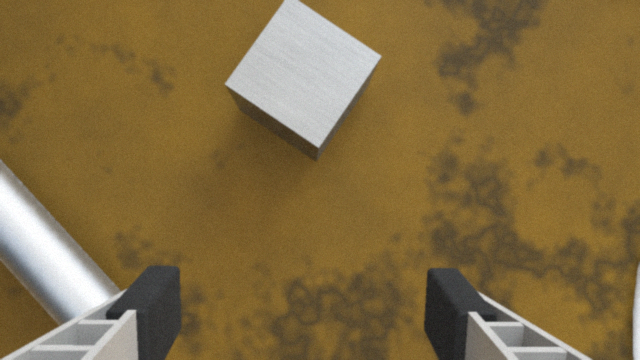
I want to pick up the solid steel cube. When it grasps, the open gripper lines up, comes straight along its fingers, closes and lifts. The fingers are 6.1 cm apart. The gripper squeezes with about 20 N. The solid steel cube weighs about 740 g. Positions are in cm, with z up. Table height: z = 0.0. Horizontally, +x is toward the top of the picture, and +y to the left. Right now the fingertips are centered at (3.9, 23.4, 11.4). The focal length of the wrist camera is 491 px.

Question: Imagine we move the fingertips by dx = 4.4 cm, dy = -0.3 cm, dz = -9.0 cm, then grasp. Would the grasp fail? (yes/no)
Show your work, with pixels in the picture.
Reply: Open fingertips: (242, 165) and (380, 167)
Their height above the table: 2.4 cm
Way in: clear.
The fingers overlap it by 0.6 cm from their tips.
They meet a corner or a slope.
That's too steep for friction to hold.
Answer: yes

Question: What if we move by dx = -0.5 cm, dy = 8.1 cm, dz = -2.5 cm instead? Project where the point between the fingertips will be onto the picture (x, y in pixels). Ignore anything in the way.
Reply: (28, 304)
